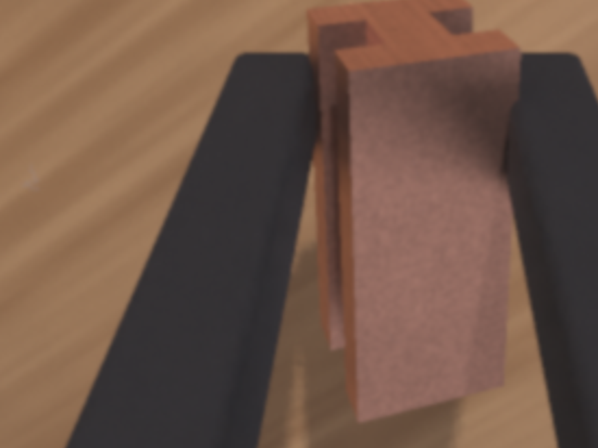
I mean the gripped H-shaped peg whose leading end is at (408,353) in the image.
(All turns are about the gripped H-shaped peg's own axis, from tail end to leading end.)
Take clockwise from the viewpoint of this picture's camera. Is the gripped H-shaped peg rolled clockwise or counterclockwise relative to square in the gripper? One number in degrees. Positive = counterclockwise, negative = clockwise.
19
